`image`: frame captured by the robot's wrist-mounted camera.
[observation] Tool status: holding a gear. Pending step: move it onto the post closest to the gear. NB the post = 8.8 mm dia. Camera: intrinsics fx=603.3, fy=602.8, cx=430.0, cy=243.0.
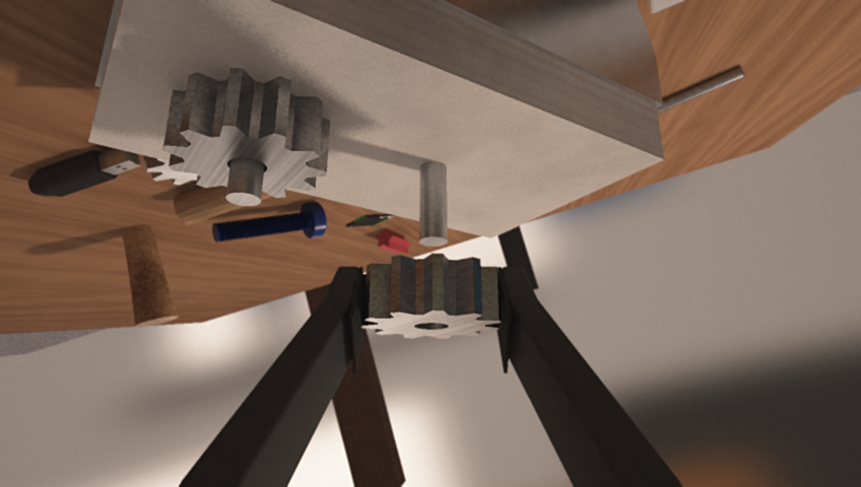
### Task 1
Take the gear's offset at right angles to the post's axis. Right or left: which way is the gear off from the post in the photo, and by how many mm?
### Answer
Left, 0.7 mm

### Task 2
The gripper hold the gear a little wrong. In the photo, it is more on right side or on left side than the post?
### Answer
Left side
